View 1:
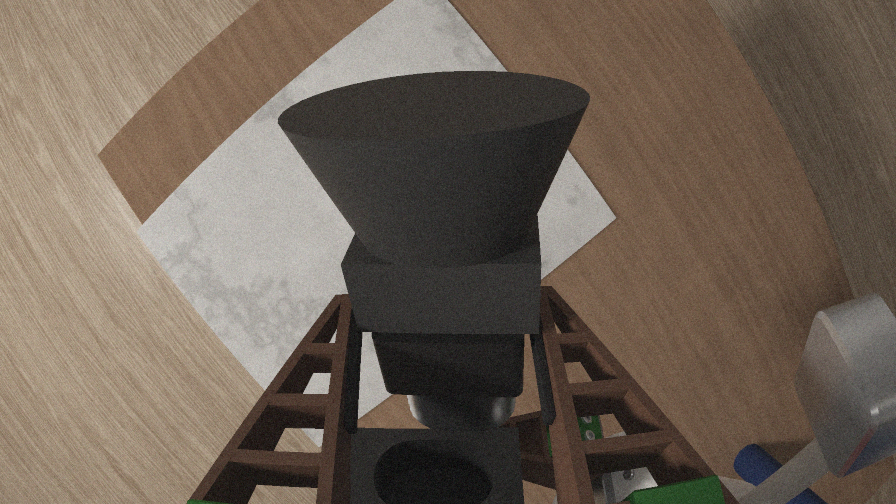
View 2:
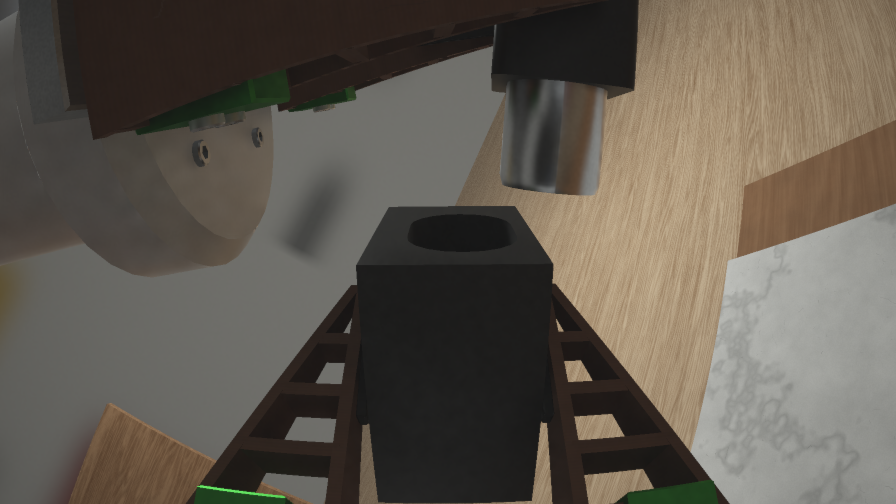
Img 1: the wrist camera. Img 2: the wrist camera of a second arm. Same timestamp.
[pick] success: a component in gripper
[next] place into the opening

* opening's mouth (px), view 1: (433, 475)
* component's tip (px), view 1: (462, 404)
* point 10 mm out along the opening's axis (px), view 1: (431, 460)
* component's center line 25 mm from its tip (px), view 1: (455, 343)
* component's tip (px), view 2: (546, 186)
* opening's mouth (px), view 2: (461, 230)
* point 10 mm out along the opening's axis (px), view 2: (461, 186)
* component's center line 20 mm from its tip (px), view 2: (554, 89)
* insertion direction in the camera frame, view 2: [0.01, 0.96, 0.28]
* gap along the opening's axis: 11.3 mm
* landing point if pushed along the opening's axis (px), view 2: (544, 239)
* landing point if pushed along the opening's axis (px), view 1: (462, 424)
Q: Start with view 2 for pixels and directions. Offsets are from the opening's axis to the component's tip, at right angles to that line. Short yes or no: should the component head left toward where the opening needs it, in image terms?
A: Yes
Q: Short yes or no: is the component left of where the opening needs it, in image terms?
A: No
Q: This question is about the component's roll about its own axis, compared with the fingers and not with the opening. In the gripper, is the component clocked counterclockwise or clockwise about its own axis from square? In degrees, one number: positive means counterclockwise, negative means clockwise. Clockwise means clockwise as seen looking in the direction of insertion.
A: -9
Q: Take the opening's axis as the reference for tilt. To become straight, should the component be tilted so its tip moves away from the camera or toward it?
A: It should be tilted so its tip moves away from the camera.
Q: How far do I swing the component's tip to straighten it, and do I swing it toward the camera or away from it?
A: 4°, away from the camera
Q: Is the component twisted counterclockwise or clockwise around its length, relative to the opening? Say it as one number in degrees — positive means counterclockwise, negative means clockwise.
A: -5
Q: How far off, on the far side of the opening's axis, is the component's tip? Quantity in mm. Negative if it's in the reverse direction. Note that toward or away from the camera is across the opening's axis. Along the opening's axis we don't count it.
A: -6.5
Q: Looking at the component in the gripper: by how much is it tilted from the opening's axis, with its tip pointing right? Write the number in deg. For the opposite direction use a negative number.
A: -4
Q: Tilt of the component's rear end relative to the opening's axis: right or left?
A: right
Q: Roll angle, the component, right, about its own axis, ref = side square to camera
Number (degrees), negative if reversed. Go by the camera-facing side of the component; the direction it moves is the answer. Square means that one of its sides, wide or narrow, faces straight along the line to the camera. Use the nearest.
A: +6
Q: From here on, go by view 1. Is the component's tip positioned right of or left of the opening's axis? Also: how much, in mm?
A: 9.5 mm right
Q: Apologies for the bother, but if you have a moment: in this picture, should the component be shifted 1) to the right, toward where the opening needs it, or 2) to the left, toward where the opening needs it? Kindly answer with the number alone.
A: 2
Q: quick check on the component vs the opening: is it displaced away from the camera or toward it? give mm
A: away from the camera, 16.6 mm
